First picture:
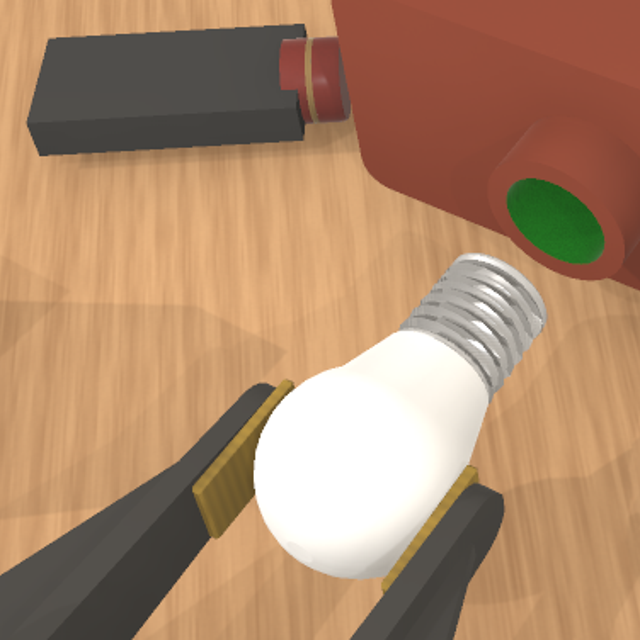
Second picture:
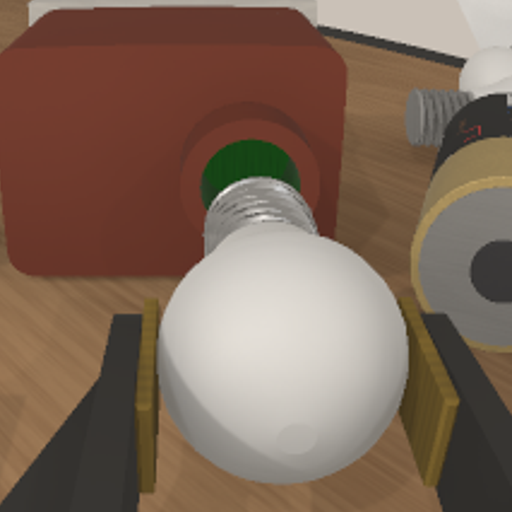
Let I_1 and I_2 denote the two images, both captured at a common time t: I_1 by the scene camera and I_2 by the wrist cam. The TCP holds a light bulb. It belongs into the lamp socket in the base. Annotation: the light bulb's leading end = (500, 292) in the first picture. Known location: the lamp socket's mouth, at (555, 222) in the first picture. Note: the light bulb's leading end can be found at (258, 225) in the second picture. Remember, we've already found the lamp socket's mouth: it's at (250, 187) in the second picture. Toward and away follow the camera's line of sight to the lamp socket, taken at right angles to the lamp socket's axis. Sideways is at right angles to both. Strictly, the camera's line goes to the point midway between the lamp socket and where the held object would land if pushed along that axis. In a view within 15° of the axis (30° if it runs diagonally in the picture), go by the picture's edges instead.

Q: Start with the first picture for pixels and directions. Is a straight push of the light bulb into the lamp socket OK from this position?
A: Yes. It's lined up and straight, so guide it straight in.

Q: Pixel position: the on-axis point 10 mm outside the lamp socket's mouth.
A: (521, 265)

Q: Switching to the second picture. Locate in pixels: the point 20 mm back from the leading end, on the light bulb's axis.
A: (270, 290)

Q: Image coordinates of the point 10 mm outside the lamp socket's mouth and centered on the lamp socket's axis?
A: (255, 210)

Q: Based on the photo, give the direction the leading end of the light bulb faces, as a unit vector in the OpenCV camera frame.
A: [0.01, -0.48, 0.88]

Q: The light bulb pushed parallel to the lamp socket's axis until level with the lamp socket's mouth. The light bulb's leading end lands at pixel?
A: (250, 187)

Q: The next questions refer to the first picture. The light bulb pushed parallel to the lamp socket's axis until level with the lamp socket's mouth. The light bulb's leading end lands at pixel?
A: (555, 222)
